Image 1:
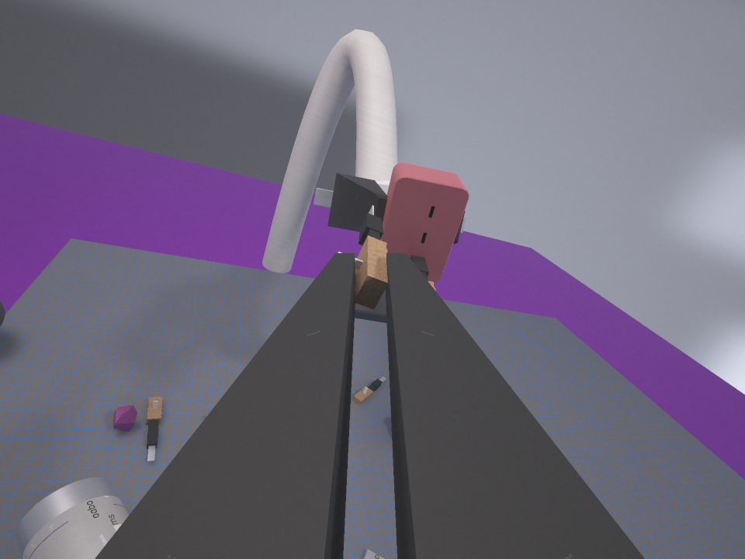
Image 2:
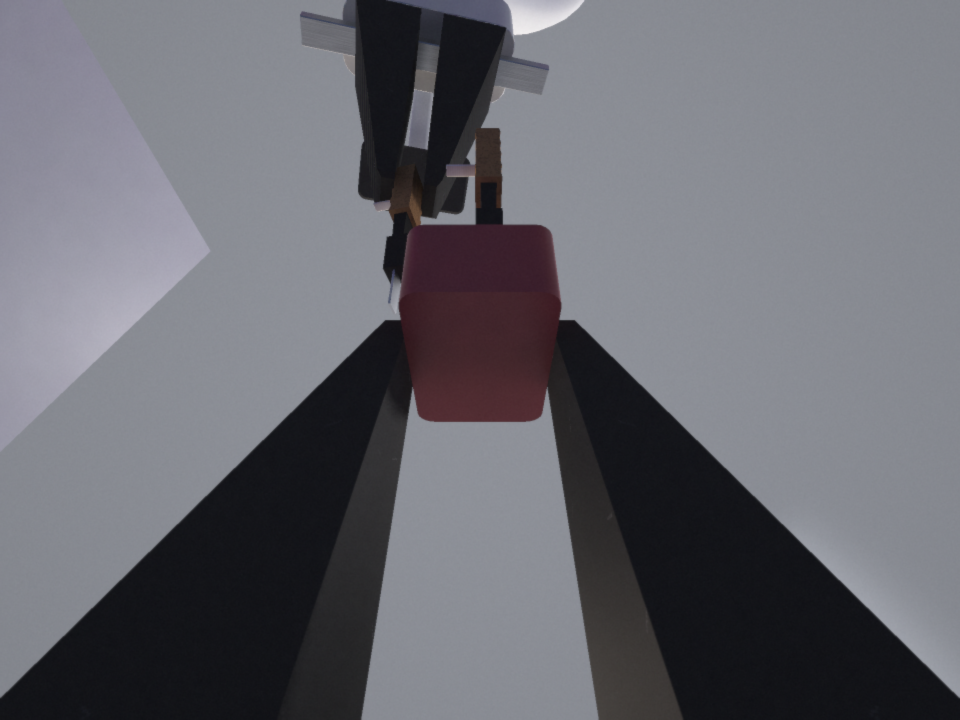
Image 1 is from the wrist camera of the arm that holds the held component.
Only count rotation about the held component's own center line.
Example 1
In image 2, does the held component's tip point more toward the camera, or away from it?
Toward

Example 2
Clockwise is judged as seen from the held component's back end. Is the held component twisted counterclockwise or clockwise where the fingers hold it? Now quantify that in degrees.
23.5° clockwise

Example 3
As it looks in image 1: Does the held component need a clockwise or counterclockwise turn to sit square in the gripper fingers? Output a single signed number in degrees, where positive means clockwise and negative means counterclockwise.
-23.5
